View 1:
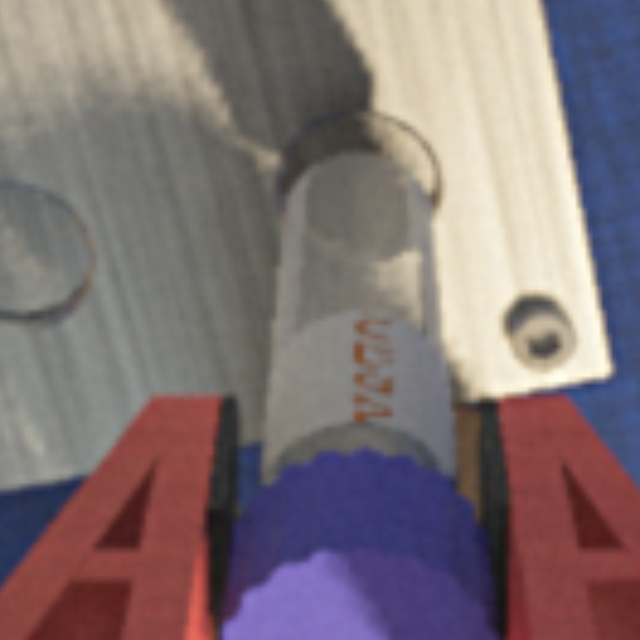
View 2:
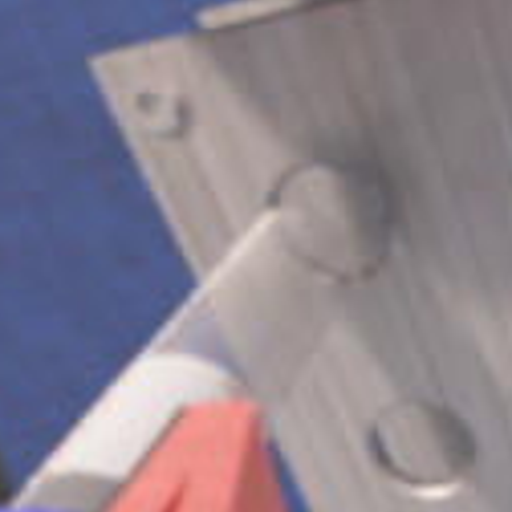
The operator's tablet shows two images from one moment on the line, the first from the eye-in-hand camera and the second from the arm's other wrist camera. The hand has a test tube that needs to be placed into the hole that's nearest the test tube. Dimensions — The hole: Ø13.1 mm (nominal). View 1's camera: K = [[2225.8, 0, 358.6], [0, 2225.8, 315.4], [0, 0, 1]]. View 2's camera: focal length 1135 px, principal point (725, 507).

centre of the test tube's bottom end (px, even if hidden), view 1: (359, 218)
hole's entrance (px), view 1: (358, 189)
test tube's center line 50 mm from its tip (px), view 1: (359, 507)
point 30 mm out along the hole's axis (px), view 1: (357, 353)
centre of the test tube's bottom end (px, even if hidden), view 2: (307, 257)
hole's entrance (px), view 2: (328, 225)
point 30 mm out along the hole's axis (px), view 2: (234, 329)
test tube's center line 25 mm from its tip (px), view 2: (227, 367)
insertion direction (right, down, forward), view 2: [0.00, -0.53, 0.85]
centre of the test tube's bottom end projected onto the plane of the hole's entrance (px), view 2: (329, 232)
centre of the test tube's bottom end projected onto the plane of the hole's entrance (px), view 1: (359, 179)
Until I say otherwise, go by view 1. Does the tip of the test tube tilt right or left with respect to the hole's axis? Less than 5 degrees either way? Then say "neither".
neither
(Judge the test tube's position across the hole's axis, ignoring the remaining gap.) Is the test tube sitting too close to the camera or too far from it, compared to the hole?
Too close
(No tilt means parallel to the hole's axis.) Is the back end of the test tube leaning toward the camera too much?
Yes
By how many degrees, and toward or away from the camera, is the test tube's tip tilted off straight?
4 degrees, away from the camera.
